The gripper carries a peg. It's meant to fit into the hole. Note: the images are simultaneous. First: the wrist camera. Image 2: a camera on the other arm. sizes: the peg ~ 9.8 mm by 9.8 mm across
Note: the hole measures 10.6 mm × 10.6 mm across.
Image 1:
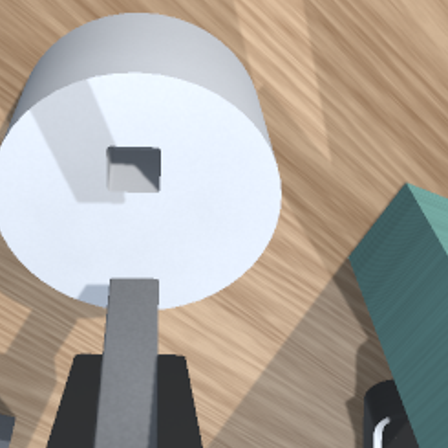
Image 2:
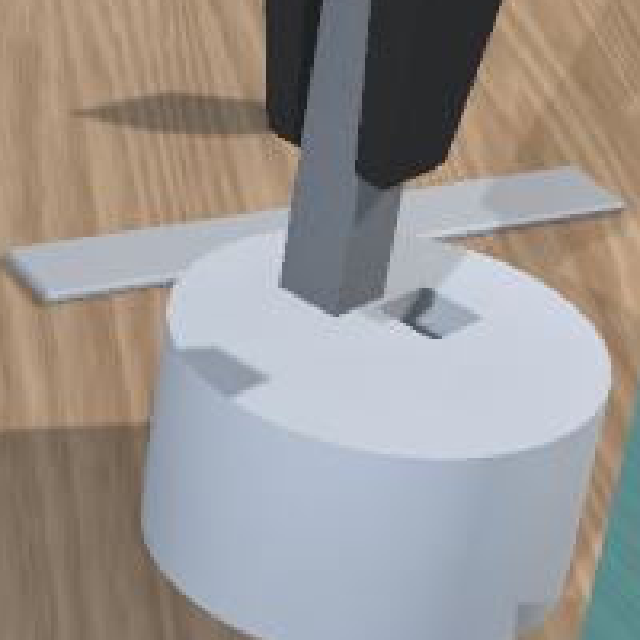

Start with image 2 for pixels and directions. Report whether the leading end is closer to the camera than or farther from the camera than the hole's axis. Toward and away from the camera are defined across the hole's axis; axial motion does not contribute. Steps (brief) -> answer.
Image 2: leading end at (331, 290), hole at (429, 312)
Image 1: leading end at (134, 296), hole at (133, 170)
Let g be the gap along the axis, d the offset away from image 2's camera, and s the offset to the right in image 2
s ≈ -13.1 mm
In image 2 it looks 0.5 mm out along the axis: 0.88 g + 0.48 d + 0.01 s = 0.5
In image 1 it looks 25.6 mm out along the axis: 0.54 g - 0.66 d - 0.53 s = 25.6
Solving: g = 11.2 mm, d = -19.1 mm
Final answer: Closer

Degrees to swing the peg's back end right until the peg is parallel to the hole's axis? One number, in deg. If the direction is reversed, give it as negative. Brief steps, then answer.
Leading end at (331, 290)
20 mm back along its center line: (355, 148)
If it were straight, that would be at (355, 148)
The difference has a component of 0.0 px left
At about 8.17 px/mm, that's 0.0 / 8.17 = 0.0 mm
Its back end leans asin(0.0 / 20) = 0° that way
Final answer: 0

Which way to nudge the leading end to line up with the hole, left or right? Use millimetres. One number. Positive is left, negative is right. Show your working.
Leading end at (331, 290), hole at (429, 312)
Gap along the axis ≈ 11.2 mm
Pushed straight in, it lands at (318, 366)
Its miss has a component of 99.7 px left
Scale that way ≈ 7.62 px/mm
Offset = 99.7 / 7.62 = 13.1 mm
Final answer: -13.1

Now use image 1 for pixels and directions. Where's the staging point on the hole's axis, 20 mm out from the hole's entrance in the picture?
(129, 233)

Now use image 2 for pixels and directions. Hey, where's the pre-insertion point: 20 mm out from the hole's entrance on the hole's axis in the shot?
(454, 181)

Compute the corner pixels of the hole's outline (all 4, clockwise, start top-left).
(374, 307), (424, 285), (484, 318), (434, 341)

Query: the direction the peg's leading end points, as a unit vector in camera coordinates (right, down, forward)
[-0.13, 0.87, 0.48]

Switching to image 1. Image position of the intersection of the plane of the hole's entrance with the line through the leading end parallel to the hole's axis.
(136, 260)
